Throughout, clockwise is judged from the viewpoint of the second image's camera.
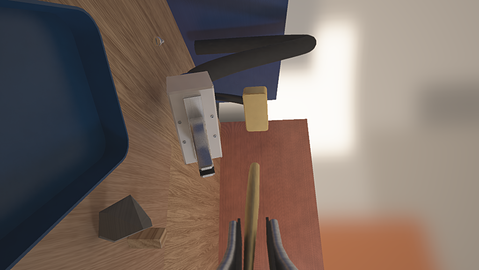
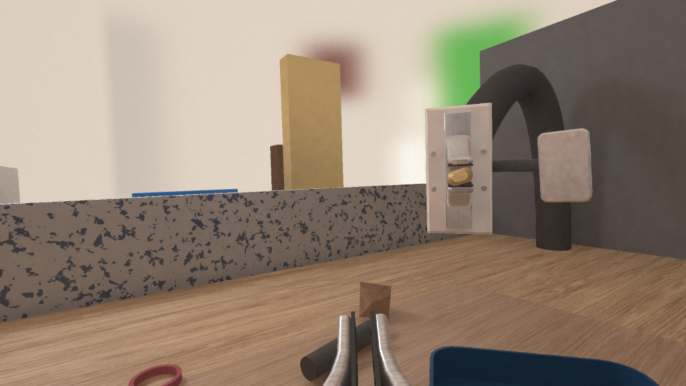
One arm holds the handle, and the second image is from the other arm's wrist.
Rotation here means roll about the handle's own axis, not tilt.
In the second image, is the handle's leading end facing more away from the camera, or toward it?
toward

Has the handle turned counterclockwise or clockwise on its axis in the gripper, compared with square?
counterclockwise
